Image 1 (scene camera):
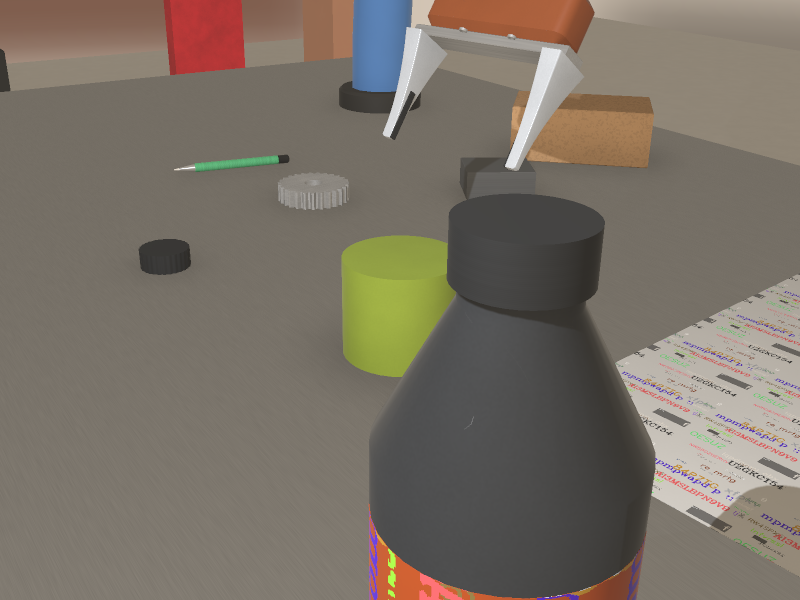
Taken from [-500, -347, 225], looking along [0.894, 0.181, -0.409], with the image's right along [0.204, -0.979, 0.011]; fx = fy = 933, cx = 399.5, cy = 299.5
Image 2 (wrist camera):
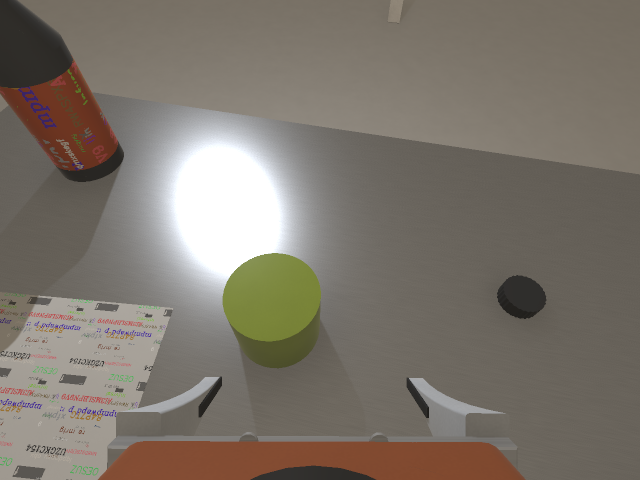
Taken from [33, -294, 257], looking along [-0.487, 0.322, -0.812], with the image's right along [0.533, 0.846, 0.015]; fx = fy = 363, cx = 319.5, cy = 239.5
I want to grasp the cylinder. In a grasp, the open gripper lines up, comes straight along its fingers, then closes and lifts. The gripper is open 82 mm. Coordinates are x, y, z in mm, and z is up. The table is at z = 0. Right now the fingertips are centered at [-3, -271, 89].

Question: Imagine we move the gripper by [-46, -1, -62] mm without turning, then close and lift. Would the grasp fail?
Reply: Yes.

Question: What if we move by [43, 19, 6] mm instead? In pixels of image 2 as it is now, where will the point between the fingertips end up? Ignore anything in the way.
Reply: [412, 446]

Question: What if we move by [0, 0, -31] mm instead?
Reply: [314, 397]

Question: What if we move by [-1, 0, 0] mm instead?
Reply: [313, 379]
